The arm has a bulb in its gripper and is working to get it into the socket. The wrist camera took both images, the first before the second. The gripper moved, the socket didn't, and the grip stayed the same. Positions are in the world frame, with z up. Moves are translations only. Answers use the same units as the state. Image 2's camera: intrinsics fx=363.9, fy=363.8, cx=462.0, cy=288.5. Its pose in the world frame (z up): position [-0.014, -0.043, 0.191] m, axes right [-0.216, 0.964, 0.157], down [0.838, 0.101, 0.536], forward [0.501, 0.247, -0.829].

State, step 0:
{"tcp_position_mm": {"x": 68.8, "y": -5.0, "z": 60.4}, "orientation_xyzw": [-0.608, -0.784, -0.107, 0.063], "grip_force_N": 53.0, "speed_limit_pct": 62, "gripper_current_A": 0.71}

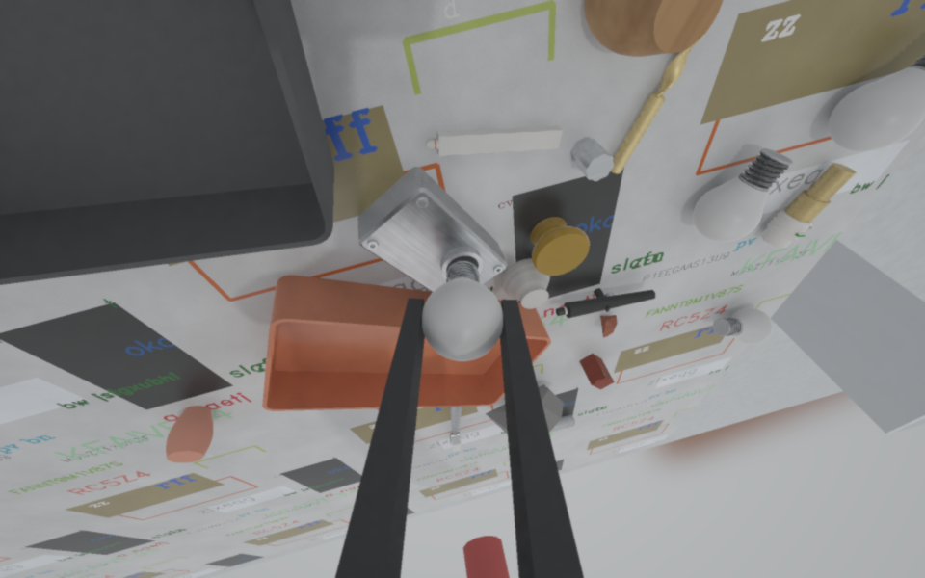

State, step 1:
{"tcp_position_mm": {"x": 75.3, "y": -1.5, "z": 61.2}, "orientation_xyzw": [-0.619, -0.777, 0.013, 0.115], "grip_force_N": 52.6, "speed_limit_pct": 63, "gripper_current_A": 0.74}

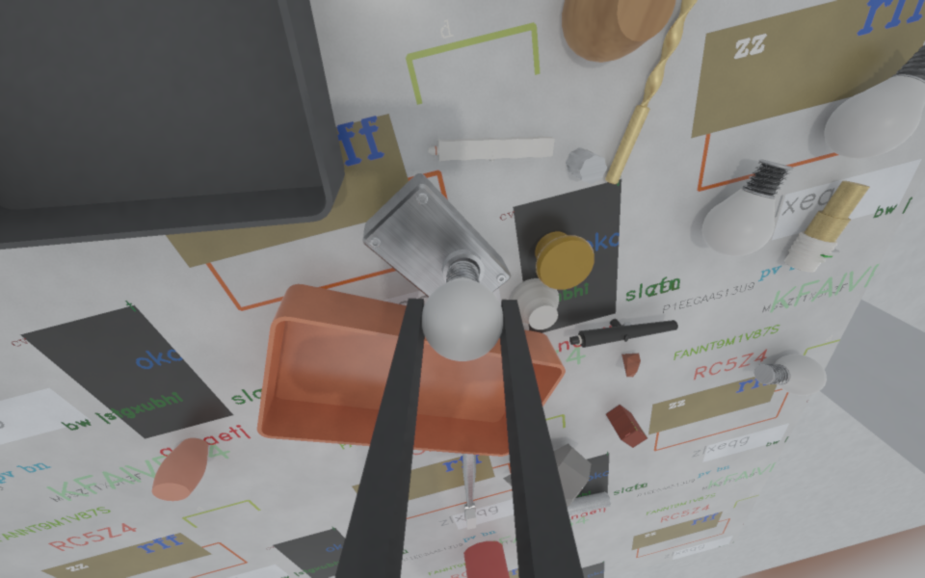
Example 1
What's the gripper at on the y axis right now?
-1.5 mm
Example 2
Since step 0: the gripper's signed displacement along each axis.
{"x": 6.5, "y": 3.5, "z": 0.8}
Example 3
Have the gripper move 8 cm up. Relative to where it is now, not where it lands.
{"x": 0.0, "y": 0.0, "z": 80.0}
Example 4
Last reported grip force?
52.6 N
